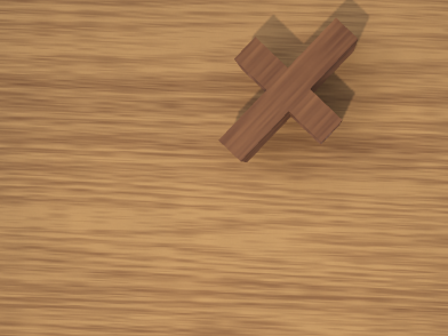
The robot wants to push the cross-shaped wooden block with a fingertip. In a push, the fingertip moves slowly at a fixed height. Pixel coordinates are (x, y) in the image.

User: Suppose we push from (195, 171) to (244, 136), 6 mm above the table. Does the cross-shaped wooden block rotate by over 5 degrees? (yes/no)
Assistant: no
